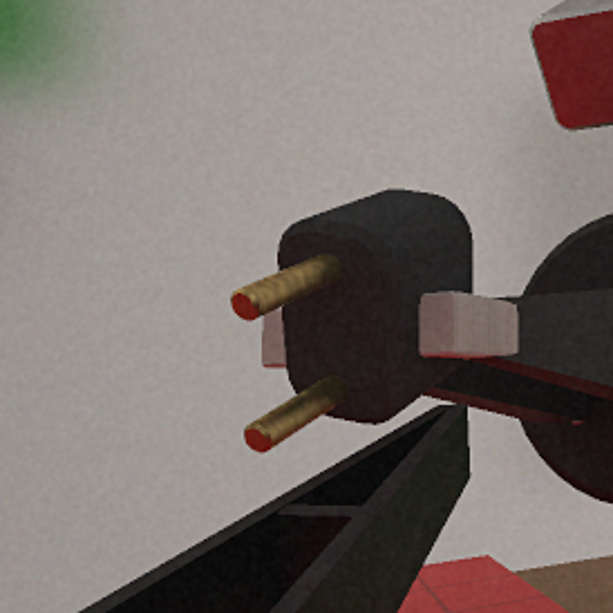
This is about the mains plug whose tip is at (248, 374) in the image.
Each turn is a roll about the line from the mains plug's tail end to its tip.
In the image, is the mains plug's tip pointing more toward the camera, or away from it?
toward
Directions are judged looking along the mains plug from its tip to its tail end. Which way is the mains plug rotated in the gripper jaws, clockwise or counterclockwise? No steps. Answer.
clockwise
